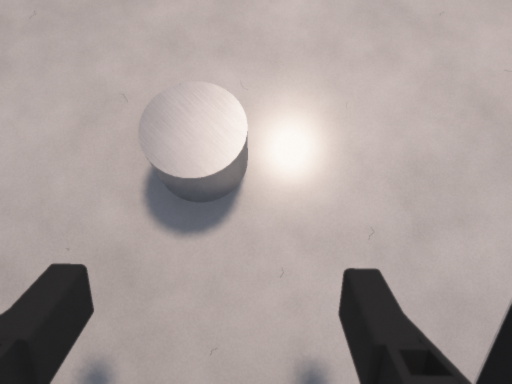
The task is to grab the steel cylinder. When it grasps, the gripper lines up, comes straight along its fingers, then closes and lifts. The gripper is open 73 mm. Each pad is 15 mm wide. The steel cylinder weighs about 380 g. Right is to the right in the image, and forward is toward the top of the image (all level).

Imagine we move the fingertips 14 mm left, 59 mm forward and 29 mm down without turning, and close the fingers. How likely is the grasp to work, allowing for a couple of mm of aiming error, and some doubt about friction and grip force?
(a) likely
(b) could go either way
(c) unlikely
a

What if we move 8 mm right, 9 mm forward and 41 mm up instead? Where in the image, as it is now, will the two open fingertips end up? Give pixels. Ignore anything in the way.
(53, 224) and (422, 230)
